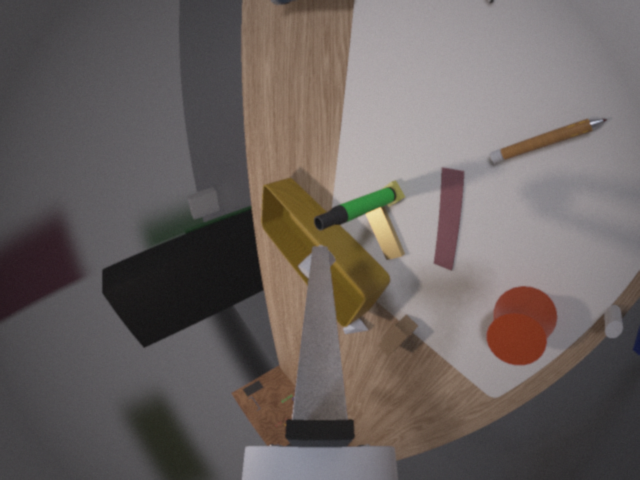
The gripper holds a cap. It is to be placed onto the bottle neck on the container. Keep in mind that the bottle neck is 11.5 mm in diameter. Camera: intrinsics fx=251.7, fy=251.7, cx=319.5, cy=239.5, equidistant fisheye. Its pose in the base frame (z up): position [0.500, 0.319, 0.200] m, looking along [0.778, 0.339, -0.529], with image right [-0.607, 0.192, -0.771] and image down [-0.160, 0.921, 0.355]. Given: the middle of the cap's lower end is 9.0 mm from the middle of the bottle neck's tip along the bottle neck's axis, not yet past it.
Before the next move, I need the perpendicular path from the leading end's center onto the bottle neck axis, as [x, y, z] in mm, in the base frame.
[16.6, -17.3, 0.0]
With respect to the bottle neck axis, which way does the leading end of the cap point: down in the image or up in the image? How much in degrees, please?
Up, 18 degrees
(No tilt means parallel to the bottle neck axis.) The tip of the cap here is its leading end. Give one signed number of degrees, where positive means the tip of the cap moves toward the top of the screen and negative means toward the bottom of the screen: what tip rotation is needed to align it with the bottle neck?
-18
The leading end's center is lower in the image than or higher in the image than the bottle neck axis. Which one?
Lower
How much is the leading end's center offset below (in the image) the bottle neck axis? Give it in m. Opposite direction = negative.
0.0225
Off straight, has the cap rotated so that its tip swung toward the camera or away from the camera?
Toward the camera
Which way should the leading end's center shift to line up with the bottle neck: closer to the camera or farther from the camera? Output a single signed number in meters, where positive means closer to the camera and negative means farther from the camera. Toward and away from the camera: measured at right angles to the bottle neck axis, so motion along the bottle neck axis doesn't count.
-0.0083
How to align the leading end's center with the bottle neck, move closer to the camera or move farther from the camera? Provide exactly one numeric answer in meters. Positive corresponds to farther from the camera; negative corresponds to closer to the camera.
0.0083
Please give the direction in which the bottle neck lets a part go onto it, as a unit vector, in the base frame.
[0.00, 0.00, -1.00]
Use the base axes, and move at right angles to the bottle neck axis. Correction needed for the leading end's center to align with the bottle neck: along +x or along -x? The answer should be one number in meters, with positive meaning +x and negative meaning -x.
0.0166
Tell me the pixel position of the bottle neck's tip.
(318, 223)
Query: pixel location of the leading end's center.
(327, 253)
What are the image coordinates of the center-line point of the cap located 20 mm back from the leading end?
(307, 273)
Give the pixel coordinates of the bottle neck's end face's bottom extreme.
(321, 230)
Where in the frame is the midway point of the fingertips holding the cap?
(319, 259)
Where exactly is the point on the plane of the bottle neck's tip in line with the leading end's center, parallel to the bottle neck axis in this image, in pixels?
(336, 248)
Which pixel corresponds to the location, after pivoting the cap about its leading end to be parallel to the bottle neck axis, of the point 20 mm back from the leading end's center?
(304, 264)
